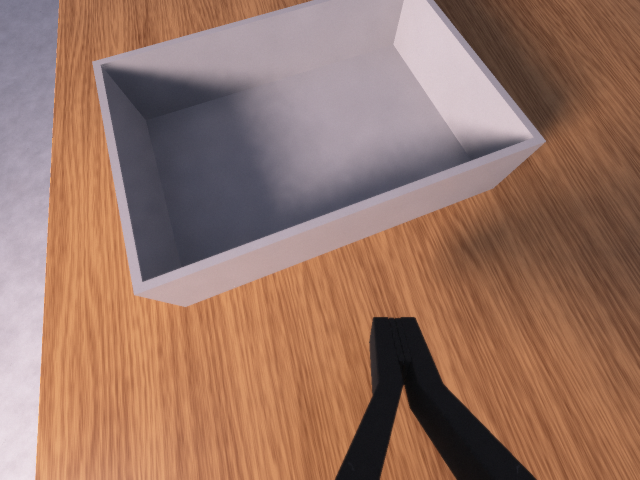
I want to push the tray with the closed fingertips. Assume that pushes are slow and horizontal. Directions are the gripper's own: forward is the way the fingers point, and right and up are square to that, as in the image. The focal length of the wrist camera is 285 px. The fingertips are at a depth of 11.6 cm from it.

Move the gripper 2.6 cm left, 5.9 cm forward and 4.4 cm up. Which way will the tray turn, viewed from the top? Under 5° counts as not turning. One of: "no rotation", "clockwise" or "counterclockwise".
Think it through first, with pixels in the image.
The push goes from [391, 330] to [328, 172].
In the image, it goes mostly up.
The center of mass is at [306, 138]. Projected to the push's height, it's at [304, 111].
The push's line passes through the center of mass.
Pushing up, through the center of mass, slides it with almost no turn.
Answer: no rotation
